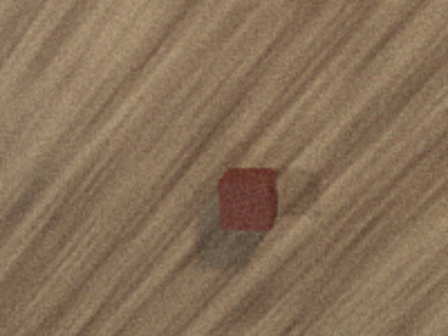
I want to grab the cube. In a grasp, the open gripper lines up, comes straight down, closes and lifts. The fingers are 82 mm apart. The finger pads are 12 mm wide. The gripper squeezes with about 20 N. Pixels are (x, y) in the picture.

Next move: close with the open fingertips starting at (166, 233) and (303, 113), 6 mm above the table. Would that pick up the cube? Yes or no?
No
